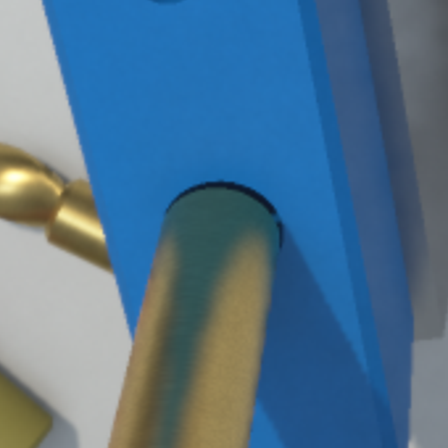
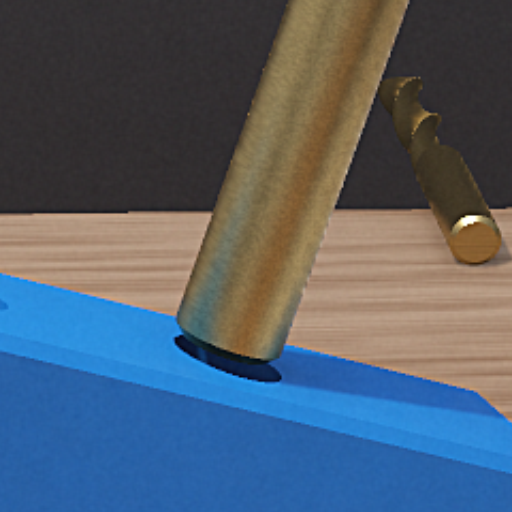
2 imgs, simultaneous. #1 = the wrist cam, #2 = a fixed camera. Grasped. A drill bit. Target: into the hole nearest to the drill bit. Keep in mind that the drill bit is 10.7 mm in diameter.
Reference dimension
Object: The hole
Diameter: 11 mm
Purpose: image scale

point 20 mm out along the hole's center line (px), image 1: [199, 368]
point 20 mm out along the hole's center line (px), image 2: [298, 164]
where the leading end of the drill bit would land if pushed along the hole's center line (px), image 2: [220, 356]
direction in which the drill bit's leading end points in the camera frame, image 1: [0.01, -0.54, 0.84]
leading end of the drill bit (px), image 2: [224, 346]
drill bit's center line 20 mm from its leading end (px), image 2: [294, 152]
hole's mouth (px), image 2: [227, 358]
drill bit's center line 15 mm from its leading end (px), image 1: [201, 331]
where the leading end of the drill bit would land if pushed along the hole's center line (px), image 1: [222, 225]
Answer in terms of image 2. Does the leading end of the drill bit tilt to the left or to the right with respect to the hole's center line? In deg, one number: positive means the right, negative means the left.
0
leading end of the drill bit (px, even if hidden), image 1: [221, 231]
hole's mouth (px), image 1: [223, 231]
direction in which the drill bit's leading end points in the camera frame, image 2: [-0.33, 0.94, 0.14]
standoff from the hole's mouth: 1 mm
